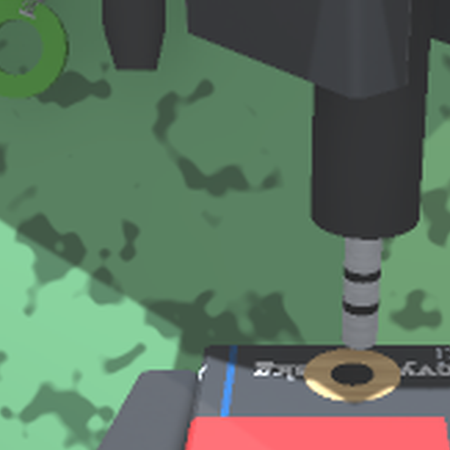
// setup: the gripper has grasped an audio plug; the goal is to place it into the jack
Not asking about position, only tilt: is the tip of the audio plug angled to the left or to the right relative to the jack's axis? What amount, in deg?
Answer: left, 2 degrees
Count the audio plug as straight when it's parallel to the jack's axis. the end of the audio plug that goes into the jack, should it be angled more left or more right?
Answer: right
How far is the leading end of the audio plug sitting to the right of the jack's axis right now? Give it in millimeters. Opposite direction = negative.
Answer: 0.6
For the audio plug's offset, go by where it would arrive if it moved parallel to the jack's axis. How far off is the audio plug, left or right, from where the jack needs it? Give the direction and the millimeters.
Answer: 0.6 mm right
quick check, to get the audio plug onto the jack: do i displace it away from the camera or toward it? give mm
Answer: toward the camera, 2.4 mm
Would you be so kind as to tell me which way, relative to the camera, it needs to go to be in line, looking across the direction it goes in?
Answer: Toward the camera
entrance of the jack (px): (352, 374)
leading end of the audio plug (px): (359, 343)
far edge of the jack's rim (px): (352, 362)
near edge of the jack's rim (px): (352, 386)
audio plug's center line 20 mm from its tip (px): (367, 156)
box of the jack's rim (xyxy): [330, 362, 374, 386]
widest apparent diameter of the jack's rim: 44 px
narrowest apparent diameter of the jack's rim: 23 px
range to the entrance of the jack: 11.8 cm
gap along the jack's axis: 2.0 mm
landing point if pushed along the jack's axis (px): (358, 361)
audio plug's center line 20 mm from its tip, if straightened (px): (361, 154)
